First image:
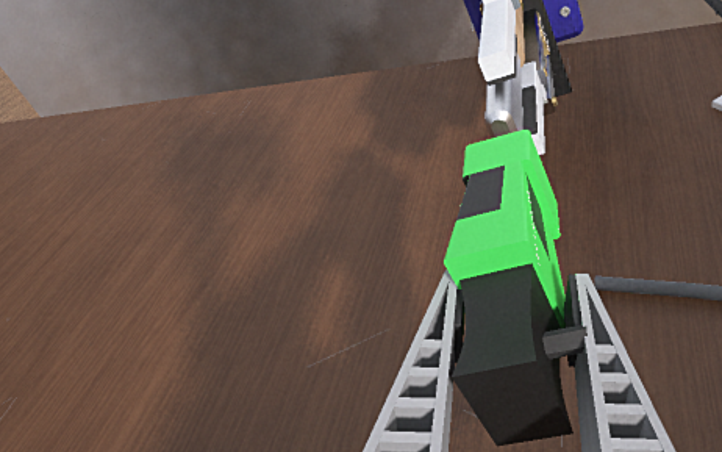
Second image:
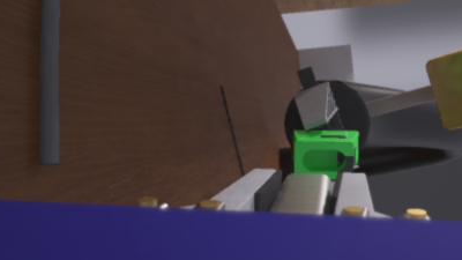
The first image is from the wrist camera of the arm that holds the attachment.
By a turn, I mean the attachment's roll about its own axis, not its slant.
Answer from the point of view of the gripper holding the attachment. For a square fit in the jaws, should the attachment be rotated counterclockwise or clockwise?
Clockwise
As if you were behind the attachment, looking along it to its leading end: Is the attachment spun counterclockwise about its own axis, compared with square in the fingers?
Yes
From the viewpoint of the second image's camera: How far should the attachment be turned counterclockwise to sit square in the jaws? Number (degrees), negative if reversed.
21
